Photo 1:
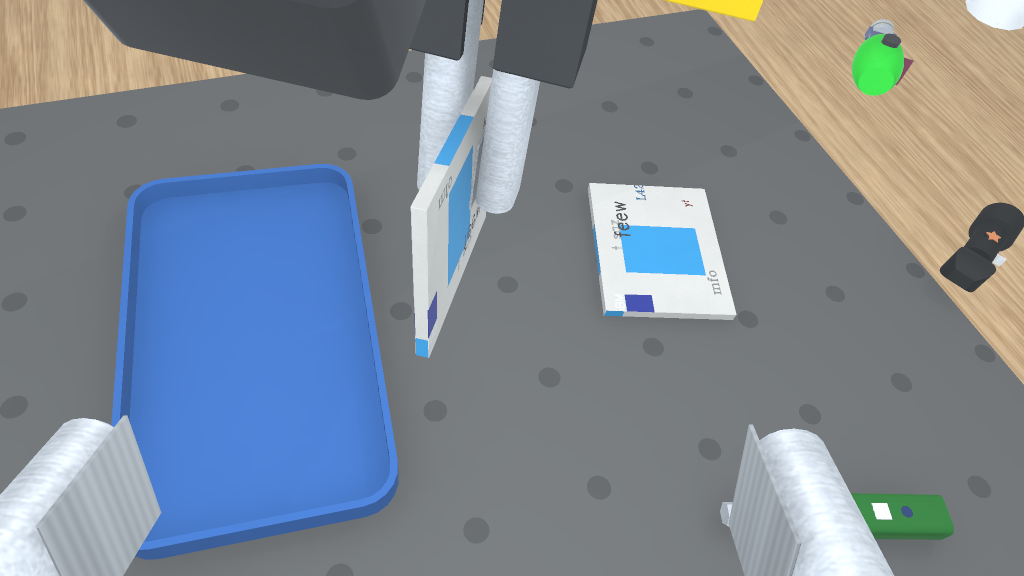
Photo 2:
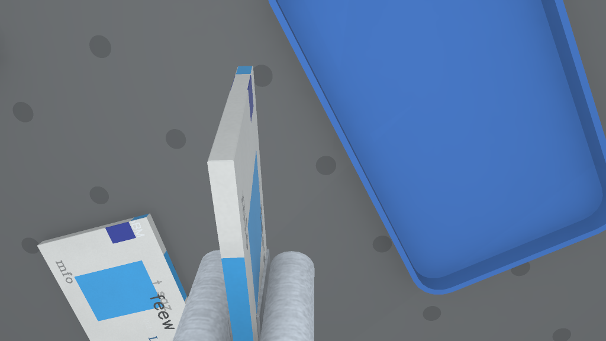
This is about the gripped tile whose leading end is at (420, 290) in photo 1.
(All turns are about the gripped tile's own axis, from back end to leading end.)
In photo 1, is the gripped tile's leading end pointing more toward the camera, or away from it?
Toward
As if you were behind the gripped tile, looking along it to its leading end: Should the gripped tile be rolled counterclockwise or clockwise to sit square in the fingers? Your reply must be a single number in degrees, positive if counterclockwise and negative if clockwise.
4
